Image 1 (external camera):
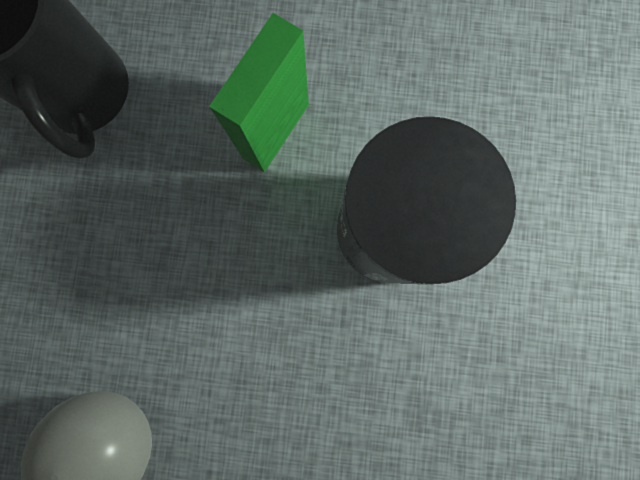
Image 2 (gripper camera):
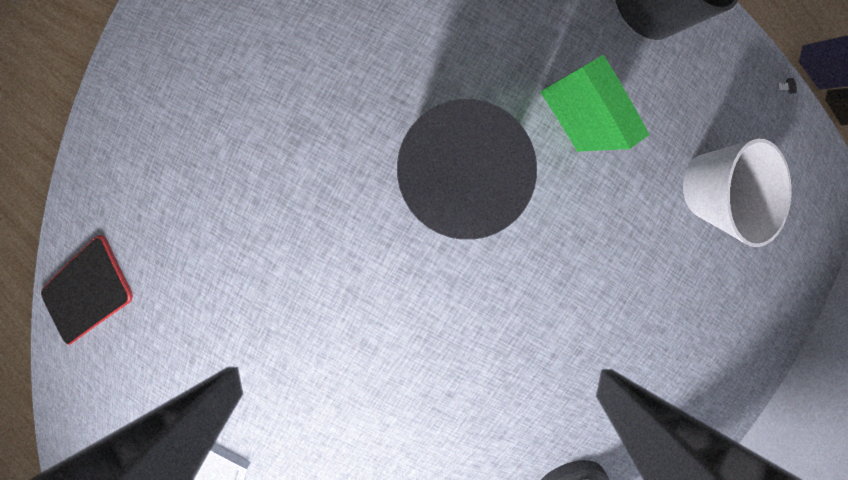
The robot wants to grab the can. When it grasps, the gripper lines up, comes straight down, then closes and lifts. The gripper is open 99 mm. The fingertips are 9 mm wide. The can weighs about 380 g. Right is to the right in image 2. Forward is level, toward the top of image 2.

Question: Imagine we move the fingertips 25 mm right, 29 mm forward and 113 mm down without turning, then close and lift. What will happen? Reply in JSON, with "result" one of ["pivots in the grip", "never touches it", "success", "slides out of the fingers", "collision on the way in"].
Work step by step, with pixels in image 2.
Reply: Open fingertips: [372, 220] and [559, 222]
Their height above the table: 114 mm
Way in: clear.
Between the pads: nothing. They close 4 mm short of it.
Answer: {"result": "never touches it"}
